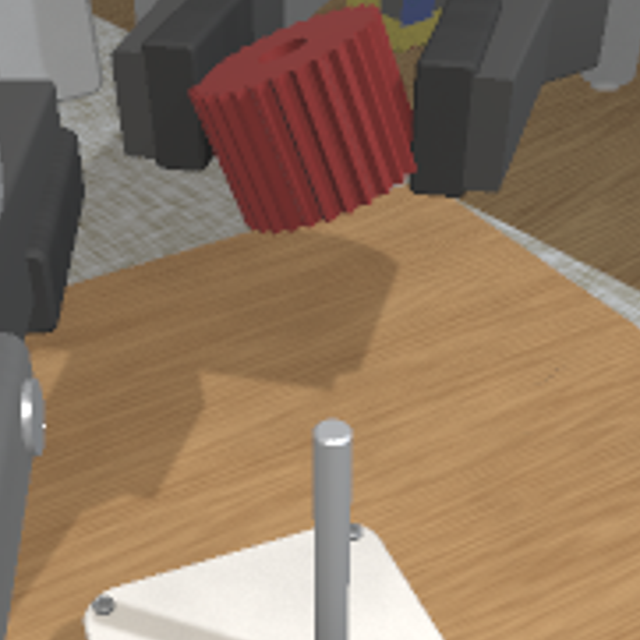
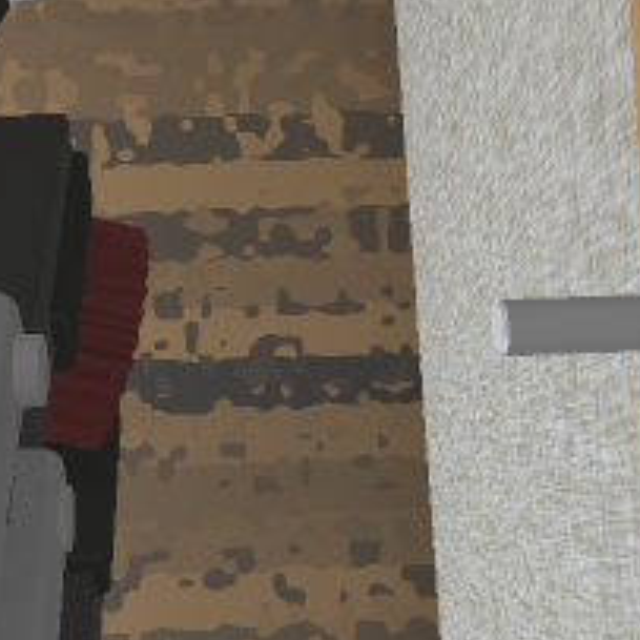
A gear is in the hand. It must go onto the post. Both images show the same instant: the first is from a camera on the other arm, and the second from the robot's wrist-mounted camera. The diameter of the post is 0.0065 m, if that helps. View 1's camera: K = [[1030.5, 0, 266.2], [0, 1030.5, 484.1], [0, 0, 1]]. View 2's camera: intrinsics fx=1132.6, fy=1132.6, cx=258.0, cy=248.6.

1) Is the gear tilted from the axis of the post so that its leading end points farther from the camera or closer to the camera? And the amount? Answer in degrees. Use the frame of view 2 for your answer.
Farther, 17°
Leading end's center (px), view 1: (332, 184)
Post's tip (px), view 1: (332, 430)
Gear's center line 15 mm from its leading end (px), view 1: (291, 75)
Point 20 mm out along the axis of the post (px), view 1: (333, 327)
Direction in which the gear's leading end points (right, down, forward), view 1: [0.38, 0.76, 0.53]
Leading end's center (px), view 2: (116, 337)
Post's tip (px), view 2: (497, 328)
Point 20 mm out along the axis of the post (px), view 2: (322, 334)
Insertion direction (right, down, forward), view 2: [1.00, -0.03, 0.03]
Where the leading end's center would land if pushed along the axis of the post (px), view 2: (496, 323)
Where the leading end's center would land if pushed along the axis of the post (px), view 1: (331, 433)
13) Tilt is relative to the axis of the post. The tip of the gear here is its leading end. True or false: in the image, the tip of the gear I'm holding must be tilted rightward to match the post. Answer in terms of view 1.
False
